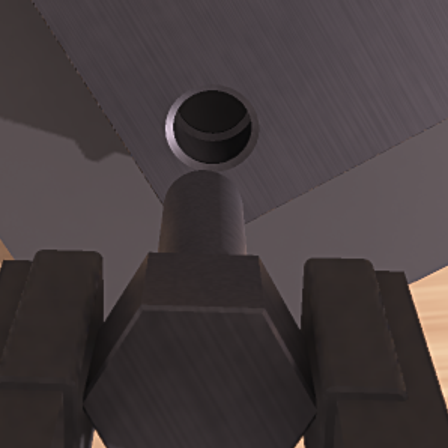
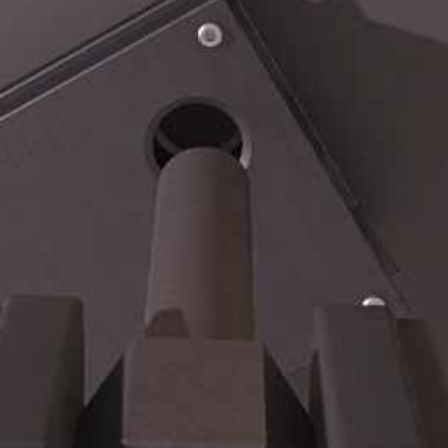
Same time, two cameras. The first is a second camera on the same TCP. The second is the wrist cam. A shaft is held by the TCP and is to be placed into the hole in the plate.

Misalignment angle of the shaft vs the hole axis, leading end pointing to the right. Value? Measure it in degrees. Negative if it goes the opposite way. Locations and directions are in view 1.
0
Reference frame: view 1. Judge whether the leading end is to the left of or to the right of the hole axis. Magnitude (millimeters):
Left, 1.5 mm
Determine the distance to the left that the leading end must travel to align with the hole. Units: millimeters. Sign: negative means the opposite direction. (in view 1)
-1.5
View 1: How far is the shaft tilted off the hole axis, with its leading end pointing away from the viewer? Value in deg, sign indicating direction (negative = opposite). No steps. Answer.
+7
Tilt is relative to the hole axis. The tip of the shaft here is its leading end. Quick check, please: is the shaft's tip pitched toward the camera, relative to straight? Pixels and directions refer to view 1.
No
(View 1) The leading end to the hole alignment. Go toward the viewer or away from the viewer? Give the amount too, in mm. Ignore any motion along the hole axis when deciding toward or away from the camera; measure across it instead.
Toward, 4.9 mm
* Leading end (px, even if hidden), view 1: [203, 205]
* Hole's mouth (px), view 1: [212, 128]
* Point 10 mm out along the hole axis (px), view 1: [212, 145]
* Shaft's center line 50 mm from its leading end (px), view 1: [201, 305]
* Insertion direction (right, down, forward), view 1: [0.02, -0.30, 0.95]
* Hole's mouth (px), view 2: [197, 147]
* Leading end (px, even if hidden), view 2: [204, 182]
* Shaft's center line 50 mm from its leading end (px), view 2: [198, 362]
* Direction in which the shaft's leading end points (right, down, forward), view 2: [0.02, -0.41, 0.91]
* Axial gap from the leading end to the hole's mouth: 29.2 mm
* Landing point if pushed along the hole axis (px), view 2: [206, 123]
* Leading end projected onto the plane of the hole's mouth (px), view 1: [204, 149]
